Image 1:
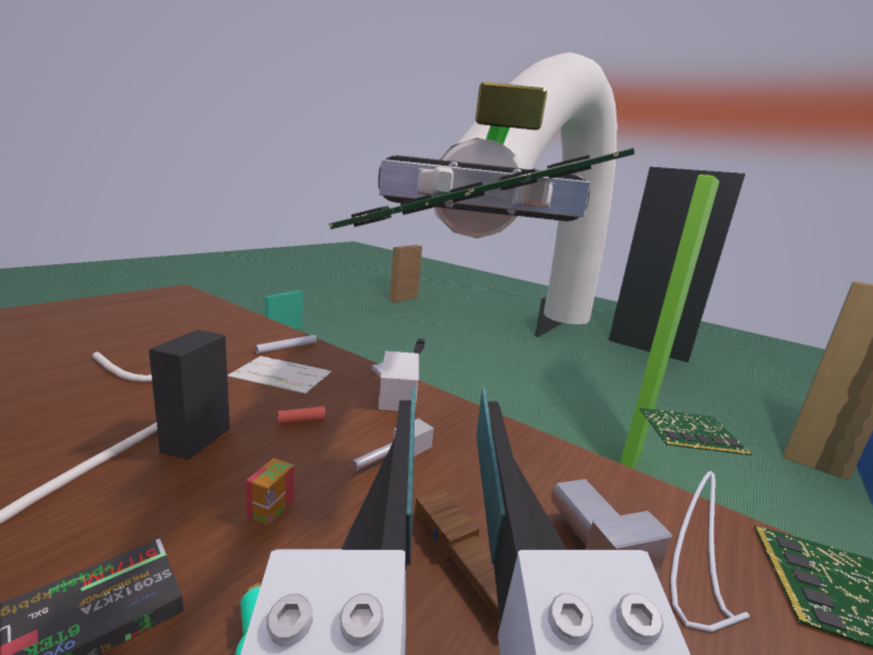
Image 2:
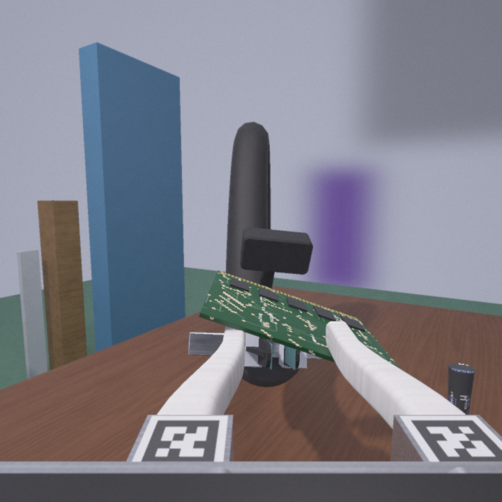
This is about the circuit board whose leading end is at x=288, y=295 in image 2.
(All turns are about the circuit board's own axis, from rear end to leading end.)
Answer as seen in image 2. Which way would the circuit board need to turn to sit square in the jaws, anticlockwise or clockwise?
Anticlockwise
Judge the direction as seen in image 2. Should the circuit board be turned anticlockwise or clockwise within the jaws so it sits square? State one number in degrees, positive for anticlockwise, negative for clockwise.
19
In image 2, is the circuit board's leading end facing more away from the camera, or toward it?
Away
